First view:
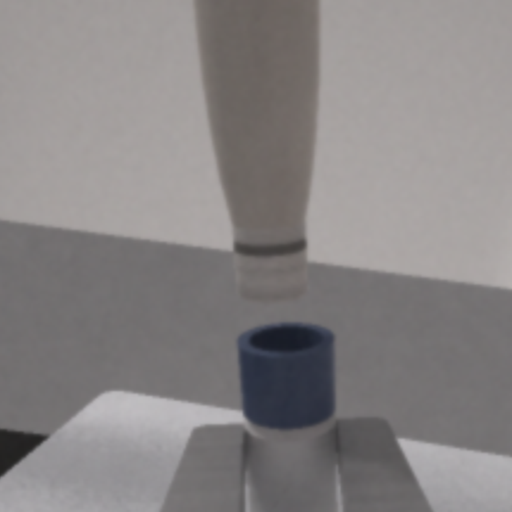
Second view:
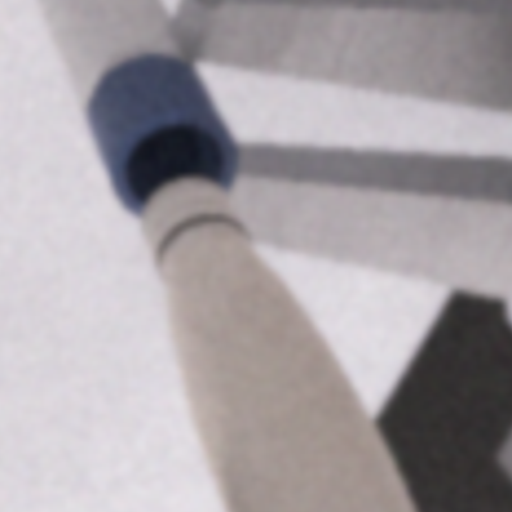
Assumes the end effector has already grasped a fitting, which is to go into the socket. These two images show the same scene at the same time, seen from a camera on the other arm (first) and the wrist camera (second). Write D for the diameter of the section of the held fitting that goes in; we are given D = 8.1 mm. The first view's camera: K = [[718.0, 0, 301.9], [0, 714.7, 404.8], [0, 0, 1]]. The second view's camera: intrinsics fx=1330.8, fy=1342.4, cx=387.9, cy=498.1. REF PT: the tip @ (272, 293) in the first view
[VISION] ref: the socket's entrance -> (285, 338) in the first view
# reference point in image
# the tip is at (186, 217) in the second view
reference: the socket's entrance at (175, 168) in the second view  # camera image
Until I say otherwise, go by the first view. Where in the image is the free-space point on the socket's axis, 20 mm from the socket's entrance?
(277, 161)

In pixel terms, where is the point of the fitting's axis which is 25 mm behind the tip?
(259, 51)

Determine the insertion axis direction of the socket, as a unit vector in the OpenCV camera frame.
[0.03, 0.90, 0.43]

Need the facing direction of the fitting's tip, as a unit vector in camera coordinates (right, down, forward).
[0.03, 0.90, 0.43]

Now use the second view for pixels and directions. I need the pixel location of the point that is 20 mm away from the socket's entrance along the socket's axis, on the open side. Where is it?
(241, 312)

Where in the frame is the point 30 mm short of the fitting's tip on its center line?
(297, 461)

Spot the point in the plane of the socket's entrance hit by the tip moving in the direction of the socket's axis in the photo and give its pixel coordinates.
(170, 180)

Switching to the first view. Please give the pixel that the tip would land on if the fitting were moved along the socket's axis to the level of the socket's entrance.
(275, 338)

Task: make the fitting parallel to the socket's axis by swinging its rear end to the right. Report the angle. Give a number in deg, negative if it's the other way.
0.0

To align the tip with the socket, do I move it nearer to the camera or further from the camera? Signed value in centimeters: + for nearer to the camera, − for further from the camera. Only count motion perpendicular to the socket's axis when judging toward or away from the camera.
0.0

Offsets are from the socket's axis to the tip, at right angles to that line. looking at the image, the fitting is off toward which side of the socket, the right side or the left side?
the left side
